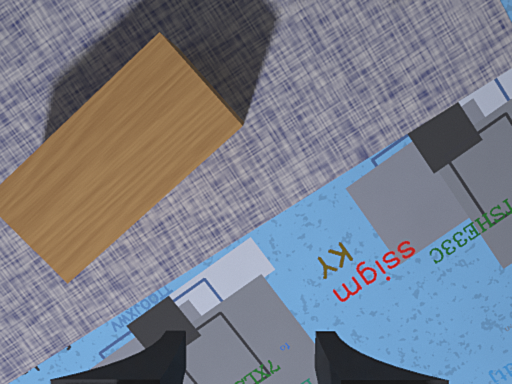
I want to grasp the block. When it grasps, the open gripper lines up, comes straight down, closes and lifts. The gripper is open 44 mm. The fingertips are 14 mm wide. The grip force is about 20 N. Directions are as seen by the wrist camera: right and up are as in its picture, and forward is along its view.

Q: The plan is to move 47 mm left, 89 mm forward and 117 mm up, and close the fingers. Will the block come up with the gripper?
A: No

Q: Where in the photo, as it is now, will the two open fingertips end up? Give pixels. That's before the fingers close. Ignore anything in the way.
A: [123, 72] and [206, 72]

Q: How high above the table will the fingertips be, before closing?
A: 34 mm
